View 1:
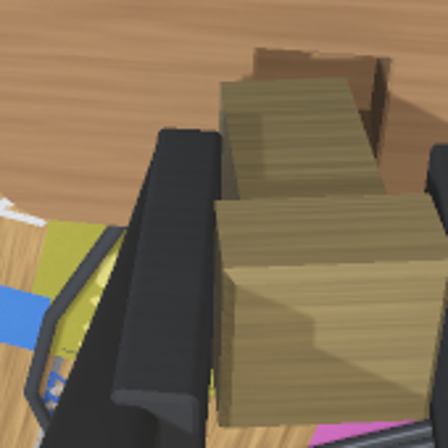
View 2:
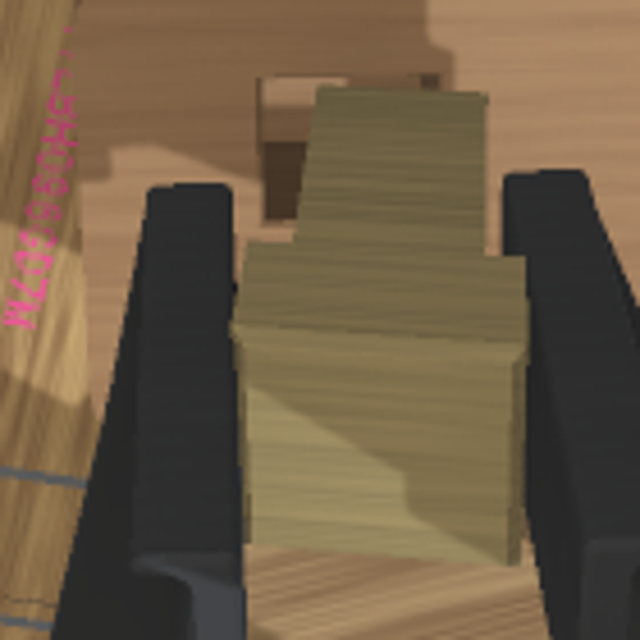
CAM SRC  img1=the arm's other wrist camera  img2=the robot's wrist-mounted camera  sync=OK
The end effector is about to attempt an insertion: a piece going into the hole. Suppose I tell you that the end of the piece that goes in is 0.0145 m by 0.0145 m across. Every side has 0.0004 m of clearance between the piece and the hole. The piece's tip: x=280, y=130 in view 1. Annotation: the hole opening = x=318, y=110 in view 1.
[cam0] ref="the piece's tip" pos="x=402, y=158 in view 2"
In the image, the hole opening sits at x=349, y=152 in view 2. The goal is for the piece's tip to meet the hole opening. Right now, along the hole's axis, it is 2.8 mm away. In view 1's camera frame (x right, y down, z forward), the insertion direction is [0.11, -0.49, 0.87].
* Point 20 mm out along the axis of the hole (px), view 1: x=322, y=222
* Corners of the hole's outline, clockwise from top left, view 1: x=258, y=50, x=391, y=60, x=375, y=166, x=249, y=156
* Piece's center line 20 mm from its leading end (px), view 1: x=308, y=249
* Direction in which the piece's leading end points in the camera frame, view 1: [-0.04, -0.49, 0.87]
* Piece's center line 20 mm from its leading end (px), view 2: x=389, y=320
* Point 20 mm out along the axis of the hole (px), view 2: x=368, y=311
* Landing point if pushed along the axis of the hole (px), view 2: x=399, y=138
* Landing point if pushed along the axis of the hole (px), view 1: x=280, y=116

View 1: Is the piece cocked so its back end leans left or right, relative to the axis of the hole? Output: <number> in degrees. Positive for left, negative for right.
-9

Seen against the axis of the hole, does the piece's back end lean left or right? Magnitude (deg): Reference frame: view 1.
Right, 9 degrees

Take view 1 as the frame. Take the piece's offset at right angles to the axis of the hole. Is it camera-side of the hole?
No.

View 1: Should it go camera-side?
Yes.

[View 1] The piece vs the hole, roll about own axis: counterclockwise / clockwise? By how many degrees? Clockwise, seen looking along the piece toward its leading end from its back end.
Counterclockwise, 2 degrees

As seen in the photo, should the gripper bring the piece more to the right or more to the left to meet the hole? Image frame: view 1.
It should bring it more to the right.

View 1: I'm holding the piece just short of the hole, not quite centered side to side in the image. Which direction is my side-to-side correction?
Rightward.
